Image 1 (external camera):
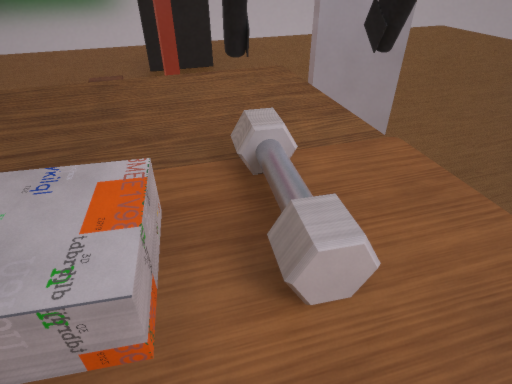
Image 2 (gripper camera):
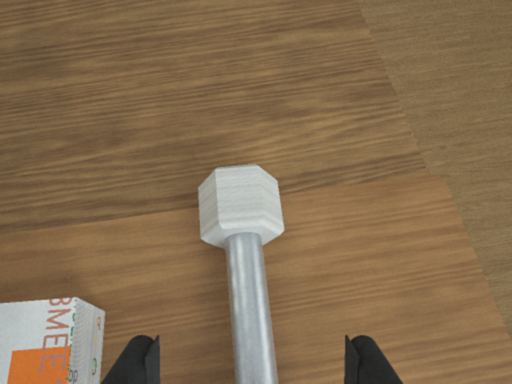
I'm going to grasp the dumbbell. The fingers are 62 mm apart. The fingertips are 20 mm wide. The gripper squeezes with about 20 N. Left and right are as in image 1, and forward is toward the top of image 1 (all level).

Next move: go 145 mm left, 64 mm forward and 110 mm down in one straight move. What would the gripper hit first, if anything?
Nothing
